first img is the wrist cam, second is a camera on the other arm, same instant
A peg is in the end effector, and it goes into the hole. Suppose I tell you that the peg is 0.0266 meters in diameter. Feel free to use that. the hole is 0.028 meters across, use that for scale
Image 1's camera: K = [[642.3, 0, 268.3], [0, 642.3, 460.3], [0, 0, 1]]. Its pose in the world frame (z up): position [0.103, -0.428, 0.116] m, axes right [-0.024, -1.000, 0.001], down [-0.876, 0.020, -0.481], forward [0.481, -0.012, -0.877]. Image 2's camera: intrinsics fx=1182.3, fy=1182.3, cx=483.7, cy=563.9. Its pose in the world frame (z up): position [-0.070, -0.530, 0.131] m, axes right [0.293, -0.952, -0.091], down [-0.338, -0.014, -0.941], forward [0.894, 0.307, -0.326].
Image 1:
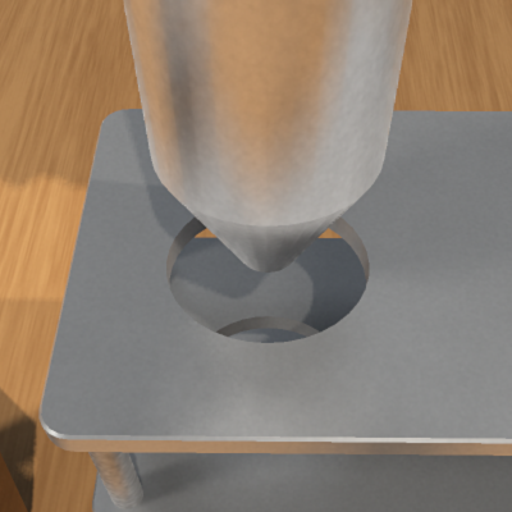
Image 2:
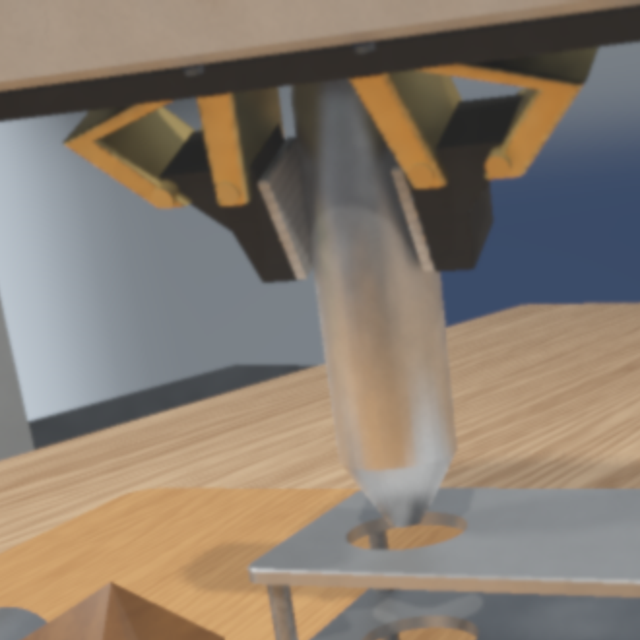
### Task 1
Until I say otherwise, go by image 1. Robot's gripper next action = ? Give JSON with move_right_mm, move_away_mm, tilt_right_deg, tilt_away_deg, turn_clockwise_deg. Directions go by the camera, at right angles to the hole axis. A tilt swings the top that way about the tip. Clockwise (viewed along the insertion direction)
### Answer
{"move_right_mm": 0.0, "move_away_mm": -0.2, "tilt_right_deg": 0, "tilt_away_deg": 0, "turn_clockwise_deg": 0}
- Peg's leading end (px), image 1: (267, 251)
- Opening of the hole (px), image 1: (267, 263)
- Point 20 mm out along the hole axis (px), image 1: (267, 127)
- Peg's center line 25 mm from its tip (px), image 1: (267, 62)
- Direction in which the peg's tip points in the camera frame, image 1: [0.00, 0.48, 0.88]
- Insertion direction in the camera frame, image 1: [0.00, 0.48, 0.88]
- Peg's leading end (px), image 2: (406, 522)
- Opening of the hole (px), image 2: (406, 530)
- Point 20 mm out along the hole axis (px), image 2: (396, 444)
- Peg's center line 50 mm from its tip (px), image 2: (380, 299)
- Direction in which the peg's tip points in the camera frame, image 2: [0.09, 0.94, 0.33]
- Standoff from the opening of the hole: 2 mm
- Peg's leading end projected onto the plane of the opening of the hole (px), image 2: (407, 530)
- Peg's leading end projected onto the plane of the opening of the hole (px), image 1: (267, 262)
